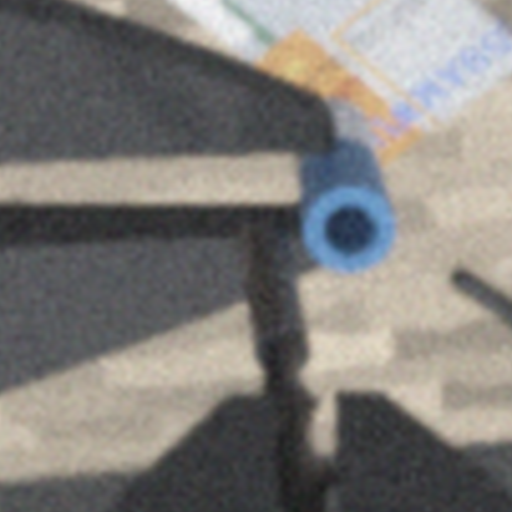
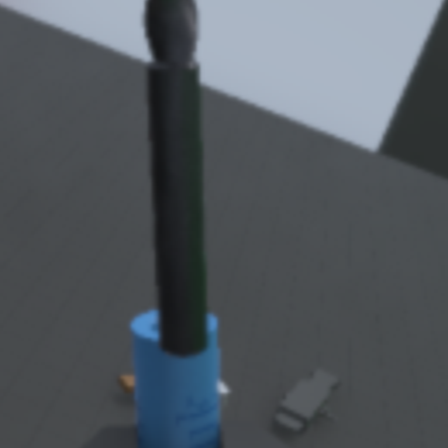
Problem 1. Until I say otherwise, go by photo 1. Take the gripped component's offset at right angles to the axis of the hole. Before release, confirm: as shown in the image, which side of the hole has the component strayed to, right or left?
Left
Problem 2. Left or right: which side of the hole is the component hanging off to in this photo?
left
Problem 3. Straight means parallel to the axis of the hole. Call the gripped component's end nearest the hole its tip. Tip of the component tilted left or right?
Left
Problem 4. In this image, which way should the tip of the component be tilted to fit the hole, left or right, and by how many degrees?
Right, 2 degrees
